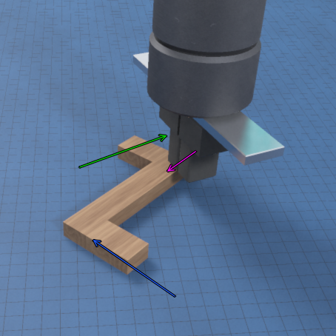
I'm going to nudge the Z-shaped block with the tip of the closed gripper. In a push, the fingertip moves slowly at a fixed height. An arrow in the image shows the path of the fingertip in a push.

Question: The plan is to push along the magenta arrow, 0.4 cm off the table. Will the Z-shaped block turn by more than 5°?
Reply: No
